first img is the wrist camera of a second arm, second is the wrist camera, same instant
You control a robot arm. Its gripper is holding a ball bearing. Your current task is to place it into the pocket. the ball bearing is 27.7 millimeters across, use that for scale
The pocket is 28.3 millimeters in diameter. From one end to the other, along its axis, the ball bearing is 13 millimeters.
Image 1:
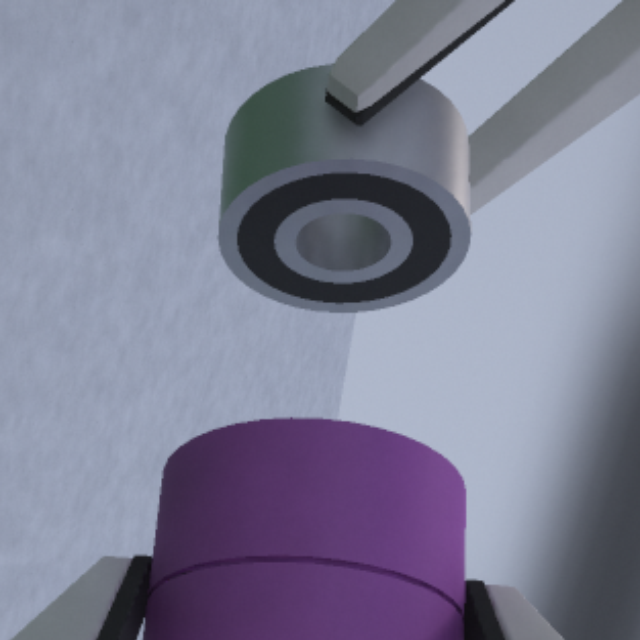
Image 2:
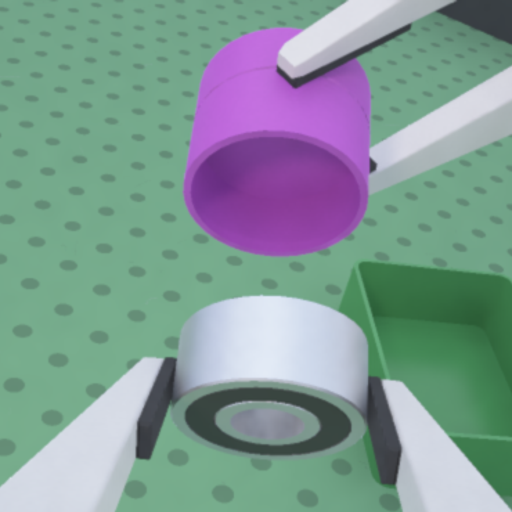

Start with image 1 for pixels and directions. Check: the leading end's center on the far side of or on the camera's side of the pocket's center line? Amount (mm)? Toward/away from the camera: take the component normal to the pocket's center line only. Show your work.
Image 1: leading end at [343, 243], pocket at [312, 491]
Image 2: leading end at [272, 346], pocket at [274, 199]
Let g be the gap along the axis, d the offset away from image 1's camera, and s the offset to the right in image 1
s ≈ 1.6 mm
In image 1 it looks 27.5 mm out along the axis: 0.9 g - 0.43 d = 27.5
In image 2 it looks 1.8 mm across the axis (right is positive): -1.0 d + 0.02 s = 1.8
Solving: g = 29.7 mm, d = -1.8 mm
=> camera's side, 1.8 mm

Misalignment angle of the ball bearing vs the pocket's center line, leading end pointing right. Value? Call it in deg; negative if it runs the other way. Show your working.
Leading end at [343, 243]
10 mm back along its center line: [344, 169]
If it were straight, that would be at [347, 170]
The difference has a component of 3.1 px left
At about 8.84 px/mm, that's 3.1 / 8.84 = 0.4 mm
Its tail end leans asin(0.4 / 10) = 2° that way, so its leading end points right
=> +2

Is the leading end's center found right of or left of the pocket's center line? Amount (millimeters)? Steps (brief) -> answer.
Leading end at [343, 243], pocket at [312, 491]
Gap along the axis ≈ 29.6 mm
Pushed straight in, it lands at [328, 484]
Its miss has a component of 15.3 px right
Scale that way ≈ 9.86 px/mm
Offset = 15.3 / 9.86 = 1.6 mm
=> right, 1.6 mm

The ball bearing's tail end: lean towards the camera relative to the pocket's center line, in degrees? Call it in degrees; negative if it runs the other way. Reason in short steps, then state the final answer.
Leading end at [343, 243]
10 mm back along its center line: [344, 169]
If it were straight, that would be at [347, 170]
The difference has a component of 0.9 px towards the camera
At about 5.98 px/mm, that's 0.9 / 5.98 = 0.2 mm
Its tail end leans asin(0.2 / 10) = 1° that way, so its leading end points away from the camera
=> +1
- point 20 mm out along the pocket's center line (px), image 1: [323, 325]
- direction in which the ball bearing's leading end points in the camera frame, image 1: [-0.05, 0.93, -0.37]
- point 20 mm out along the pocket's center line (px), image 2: [265, 298]
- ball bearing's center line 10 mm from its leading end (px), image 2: [268, 408]
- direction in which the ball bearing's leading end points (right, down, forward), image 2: [0.10, -0.89, 0.45]
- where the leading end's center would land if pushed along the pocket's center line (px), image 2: [286, 194]

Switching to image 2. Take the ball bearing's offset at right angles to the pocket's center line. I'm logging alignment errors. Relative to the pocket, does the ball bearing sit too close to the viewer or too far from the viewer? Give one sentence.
It sits too close to the viewer.

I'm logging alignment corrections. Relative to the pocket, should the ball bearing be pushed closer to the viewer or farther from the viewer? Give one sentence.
It should be pushed farther from the viewer.
